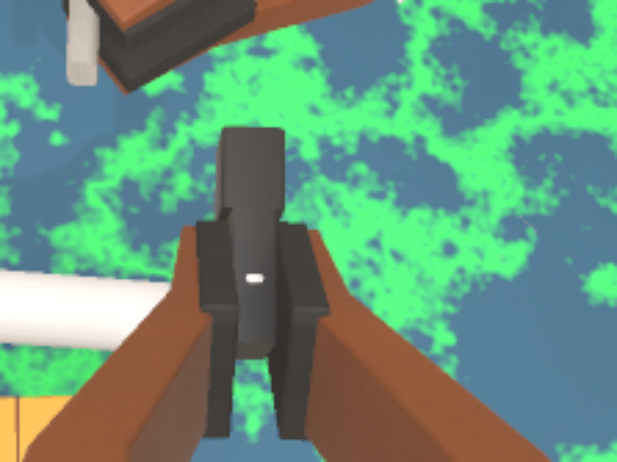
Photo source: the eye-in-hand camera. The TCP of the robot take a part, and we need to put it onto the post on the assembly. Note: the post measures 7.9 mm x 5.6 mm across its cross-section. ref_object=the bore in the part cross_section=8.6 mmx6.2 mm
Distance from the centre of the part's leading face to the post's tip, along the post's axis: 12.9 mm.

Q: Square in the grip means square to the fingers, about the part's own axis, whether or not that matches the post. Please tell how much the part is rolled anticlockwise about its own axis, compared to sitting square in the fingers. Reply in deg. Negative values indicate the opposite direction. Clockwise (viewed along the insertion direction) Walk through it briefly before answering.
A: Across its leading end, its midline runs from x=218, y=139 to x=279, y=142
Square in the fingers, that would run from x=218, y=140 to x=279, y=142
So it's rolled about 2° clockwise
Answer: -2
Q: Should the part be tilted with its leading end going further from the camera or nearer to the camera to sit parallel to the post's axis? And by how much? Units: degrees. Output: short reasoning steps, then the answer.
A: If it were straight, the part would be seen about 61° from end-on
It's seen about 67° from end-on
Its rear end leans 67 - 61 = 6° further from the camera, so its leading end points nearer to the camera
Answer: 6° further
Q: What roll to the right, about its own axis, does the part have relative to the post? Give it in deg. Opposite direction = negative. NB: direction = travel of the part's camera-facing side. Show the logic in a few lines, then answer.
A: Across its leading end, its midline runs from x=218, y=139 to x=279, y=142
Matched to the post, that would run from x=218, y=140 to x=279, y=142
So it's rolled about 2° to the right
Answer: 2
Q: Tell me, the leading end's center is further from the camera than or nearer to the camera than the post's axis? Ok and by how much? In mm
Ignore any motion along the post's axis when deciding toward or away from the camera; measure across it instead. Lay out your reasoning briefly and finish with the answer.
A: Leading end at x=248, y=141, post at x=81, y=73
Gap along the axis ≈ 12.9 mm
Pushed straight on, it lands at x=248, y=79
Its miss has a component of 2.7 px further from the camera
Scale that way ≈ 2.98 px/mm
Offset = 2.7 / 2.98 = 0.9 mm
Answer: 0.9 mm further
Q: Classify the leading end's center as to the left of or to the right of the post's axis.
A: right
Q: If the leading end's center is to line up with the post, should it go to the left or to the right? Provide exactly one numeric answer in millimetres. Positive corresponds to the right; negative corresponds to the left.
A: -30.9
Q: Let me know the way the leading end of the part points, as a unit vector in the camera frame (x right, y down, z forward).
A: [0.02, -0.97, 0.24]
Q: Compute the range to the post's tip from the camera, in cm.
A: 18.9 cm
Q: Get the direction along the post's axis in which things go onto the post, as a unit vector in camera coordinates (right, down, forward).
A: [0.02, -0.94, 0.34]
